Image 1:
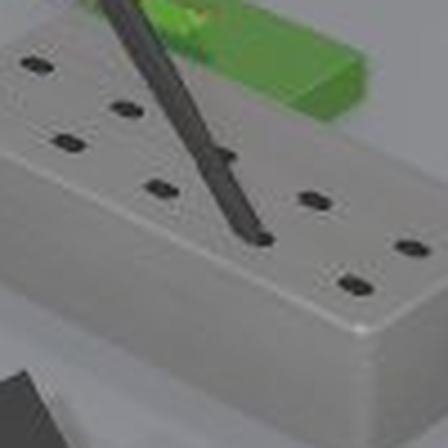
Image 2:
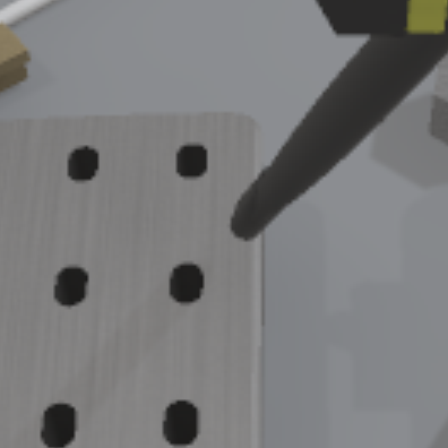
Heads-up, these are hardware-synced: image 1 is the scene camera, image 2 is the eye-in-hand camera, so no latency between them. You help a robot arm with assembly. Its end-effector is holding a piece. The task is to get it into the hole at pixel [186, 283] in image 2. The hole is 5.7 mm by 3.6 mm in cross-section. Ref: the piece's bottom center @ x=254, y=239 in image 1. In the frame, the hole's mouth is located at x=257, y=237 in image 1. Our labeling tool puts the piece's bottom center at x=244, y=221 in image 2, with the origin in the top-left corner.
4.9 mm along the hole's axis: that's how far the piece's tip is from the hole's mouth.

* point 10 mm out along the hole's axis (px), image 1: x=258, y=178
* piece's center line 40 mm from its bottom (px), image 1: x=123, y=10
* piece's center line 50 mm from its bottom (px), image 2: x=385, y=68
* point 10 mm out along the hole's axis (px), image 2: x=181, y=226
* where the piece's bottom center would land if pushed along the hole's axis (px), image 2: x=245, y=248
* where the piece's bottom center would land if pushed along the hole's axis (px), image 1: x=253, y=268

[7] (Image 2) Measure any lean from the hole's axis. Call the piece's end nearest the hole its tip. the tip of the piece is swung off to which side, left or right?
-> left

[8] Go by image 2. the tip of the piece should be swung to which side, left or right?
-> right

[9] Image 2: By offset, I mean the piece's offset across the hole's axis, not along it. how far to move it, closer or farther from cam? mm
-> closer, 4 mm

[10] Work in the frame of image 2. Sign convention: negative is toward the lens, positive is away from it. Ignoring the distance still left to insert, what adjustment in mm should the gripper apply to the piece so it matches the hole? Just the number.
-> -4

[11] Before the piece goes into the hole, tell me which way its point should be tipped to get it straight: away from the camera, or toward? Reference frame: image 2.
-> Toward

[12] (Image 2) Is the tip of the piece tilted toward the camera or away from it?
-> away

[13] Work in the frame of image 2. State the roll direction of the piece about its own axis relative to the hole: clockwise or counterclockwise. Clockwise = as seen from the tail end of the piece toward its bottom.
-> clockwise

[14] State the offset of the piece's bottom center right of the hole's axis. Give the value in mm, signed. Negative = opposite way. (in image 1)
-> 0
